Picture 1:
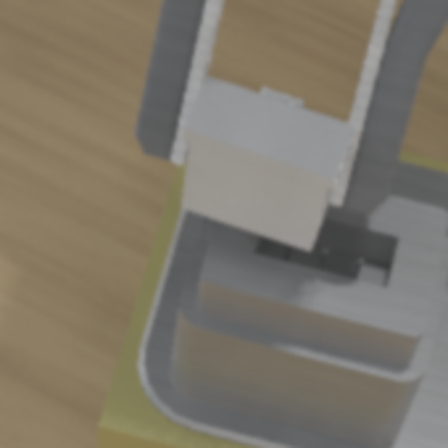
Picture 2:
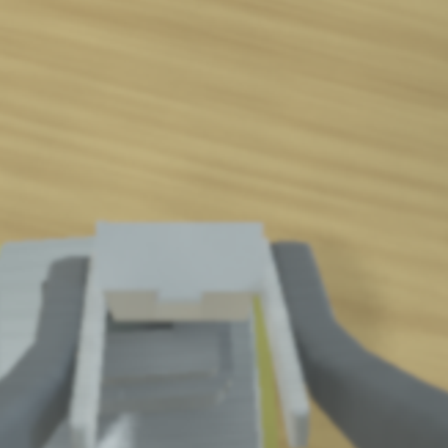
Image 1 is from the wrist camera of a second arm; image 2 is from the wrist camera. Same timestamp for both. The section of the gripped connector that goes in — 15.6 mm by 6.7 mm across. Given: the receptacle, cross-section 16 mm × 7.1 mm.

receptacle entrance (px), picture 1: (327, 245)
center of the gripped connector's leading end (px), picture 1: (254, 206)
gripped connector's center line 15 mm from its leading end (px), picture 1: (268, 137)
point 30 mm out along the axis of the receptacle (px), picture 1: (367, 101)
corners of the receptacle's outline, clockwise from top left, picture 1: (268, 202), (399, 237), (387, 288), (254, 253)
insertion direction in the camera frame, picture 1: [-0.11, 0.39, 0.91]
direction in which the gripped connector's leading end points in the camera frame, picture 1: [-0.10, 0.38, 0.92]
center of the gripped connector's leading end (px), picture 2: (181, 293)
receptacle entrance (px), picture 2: (106, 305)
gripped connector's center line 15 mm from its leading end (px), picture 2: (179, 261)
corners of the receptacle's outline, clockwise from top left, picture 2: (41, 281), (169, 273), (173, 329), (42, 336)
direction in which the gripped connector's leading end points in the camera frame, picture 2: [0.14, 0.38, 0.92]
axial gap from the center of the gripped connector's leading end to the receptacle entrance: 0.0041 m
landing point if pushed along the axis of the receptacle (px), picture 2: (181, 300)
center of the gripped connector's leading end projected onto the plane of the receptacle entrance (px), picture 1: (251, 224)

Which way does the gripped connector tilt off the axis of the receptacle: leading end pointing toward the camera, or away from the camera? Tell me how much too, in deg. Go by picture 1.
away, 1°

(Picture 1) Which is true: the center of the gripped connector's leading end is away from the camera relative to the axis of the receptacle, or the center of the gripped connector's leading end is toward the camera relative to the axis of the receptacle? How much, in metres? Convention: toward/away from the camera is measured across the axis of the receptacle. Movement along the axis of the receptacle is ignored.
away, 0.0002 m

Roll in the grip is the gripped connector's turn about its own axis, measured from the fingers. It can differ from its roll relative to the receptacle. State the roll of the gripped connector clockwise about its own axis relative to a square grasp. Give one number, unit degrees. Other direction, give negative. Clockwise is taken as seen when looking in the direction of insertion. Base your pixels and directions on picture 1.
4

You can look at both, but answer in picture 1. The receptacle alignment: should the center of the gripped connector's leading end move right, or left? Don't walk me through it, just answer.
right

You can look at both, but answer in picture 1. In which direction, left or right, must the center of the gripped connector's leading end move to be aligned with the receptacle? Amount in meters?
right, 0.0092 m
